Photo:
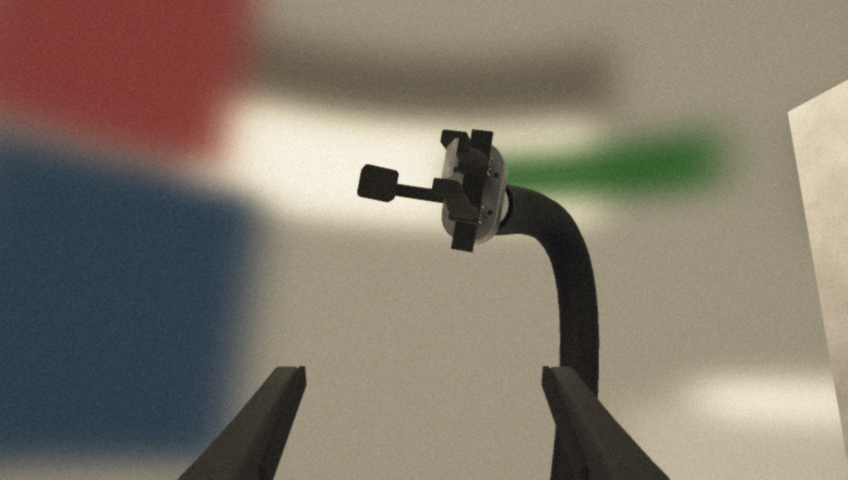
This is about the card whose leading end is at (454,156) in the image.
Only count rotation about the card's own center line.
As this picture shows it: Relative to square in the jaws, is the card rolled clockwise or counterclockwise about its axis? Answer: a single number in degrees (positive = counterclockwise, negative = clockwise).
0
